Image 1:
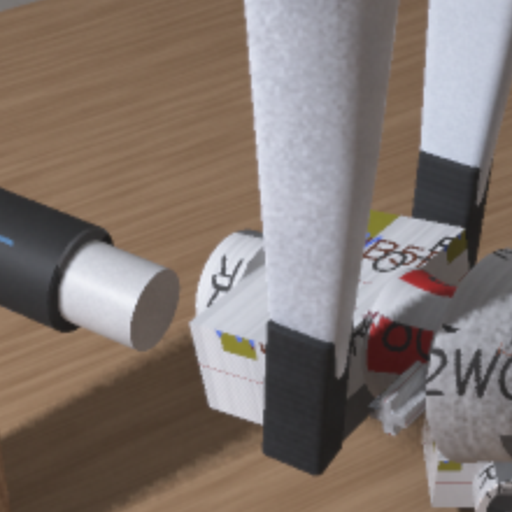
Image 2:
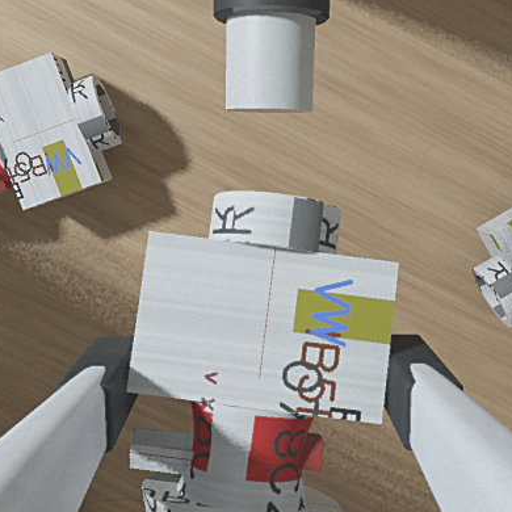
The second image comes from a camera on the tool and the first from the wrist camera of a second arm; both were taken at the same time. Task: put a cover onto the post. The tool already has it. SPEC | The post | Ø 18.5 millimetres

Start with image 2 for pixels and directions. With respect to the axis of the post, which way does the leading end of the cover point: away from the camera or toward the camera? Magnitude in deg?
Away, 13.8°

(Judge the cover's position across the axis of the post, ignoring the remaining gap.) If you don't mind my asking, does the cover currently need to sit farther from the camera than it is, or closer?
farther

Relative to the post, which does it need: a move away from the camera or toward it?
away

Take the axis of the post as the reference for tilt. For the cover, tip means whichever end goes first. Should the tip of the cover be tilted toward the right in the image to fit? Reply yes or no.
no

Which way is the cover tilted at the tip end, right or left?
Right
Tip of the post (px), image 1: (155, 310)
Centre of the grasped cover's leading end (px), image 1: (237, 293)
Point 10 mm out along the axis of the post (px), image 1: (195, 327)
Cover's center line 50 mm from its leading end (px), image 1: (453, 348)
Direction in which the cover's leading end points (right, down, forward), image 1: [-0.74, -0.25, 0.62]
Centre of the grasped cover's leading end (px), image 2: (277, 204)
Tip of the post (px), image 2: (269, 110)
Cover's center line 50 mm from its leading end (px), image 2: (246, 458)
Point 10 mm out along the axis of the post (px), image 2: (268, 158)
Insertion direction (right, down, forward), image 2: [0.02, -0.99, -0.14]
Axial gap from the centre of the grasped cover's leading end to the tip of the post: 19.0 mm
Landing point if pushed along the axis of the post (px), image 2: (280, 107)
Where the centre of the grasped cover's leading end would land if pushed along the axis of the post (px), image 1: (159, 261)

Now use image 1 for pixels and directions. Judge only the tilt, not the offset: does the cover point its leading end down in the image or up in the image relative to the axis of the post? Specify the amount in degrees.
Down, 5.4°

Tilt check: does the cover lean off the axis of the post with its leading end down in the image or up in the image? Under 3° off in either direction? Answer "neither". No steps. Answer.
Down

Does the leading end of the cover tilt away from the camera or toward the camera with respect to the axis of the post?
Away
